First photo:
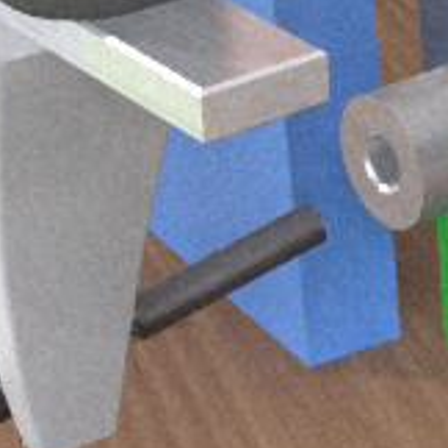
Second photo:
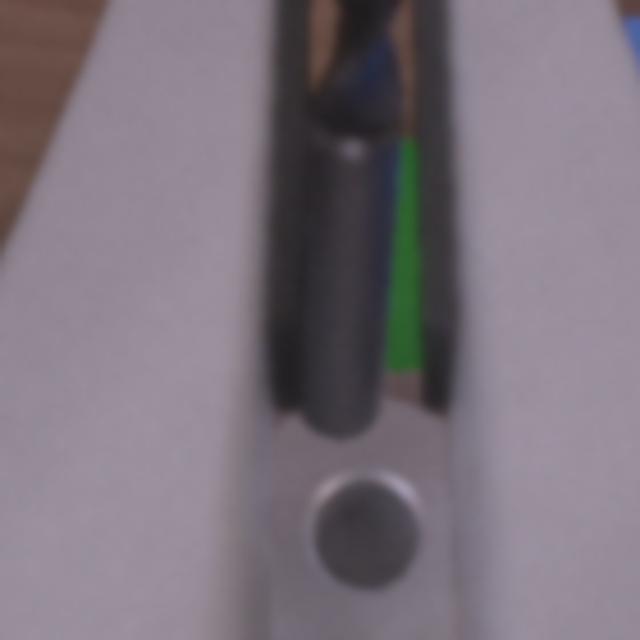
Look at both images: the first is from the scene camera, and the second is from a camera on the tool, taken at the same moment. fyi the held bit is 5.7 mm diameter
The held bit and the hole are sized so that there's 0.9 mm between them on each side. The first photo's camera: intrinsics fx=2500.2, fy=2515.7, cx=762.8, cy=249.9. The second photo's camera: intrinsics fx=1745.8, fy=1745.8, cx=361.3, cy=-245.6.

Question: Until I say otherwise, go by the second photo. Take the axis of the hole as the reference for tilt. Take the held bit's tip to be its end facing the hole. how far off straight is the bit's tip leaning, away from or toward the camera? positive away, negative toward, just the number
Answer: -9°
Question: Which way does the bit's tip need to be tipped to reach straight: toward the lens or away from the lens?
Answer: Away from the lens, by 9°.
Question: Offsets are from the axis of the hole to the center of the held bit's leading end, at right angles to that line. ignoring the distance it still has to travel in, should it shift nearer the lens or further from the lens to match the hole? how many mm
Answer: nearer the lens, 3.6 mm
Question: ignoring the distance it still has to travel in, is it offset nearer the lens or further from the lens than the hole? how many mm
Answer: further from the lens, 3.6 mm
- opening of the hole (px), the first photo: (381, 163)
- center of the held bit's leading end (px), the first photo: (316, 221)
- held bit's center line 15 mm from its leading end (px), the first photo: (221, 272)
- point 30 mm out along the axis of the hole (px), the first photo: (189, 233)
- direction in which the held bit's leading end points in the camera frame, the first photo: [0.73, -0.45, 0.51]
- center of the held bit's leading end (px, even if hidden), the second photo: (339, 405)
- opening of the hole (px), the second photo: (366, 531)
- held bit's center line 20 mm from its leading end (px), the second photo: (349, 211)
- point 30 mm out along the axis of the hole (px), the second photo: (380, 338)
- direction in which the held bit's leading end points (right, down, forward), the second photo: [-0.04, 0.79, 0.61]
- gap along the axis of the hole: 12.1 mm
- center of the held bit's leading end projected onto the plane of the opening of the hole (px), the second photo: (336, 476)
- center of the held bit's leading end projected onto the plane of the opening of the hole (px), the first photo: (391, 192)
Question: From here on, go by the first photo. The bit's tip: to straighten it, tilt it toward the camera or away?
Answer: Away, by 6°.
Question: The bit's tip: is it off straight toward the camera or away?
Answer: Toward, by 6°.
